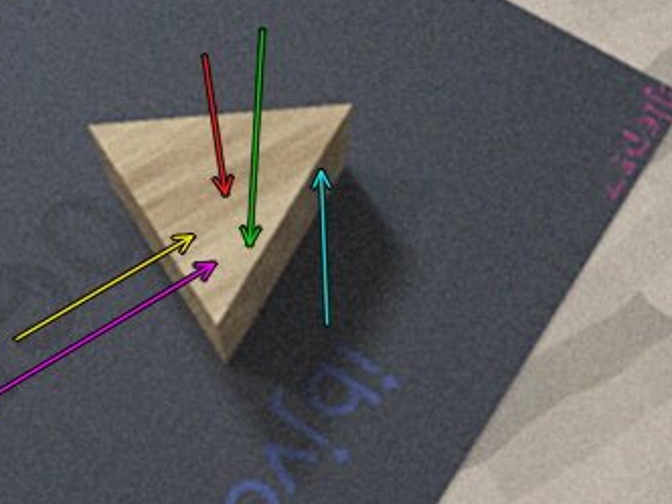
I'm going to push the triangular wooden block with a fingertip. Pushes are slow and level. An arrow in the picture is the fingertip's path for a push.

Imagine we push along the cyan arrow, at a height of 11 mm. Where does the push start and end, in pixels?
From (327, 324) to (321, 171)

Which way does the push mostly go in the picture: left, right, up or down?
up

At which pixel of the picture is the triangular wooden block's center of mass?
(224, 208)

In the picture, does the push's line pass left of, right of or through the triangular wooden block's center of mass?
Right of it

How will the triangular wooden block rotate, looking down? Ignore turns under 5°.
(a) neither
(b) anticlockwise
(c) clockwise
b
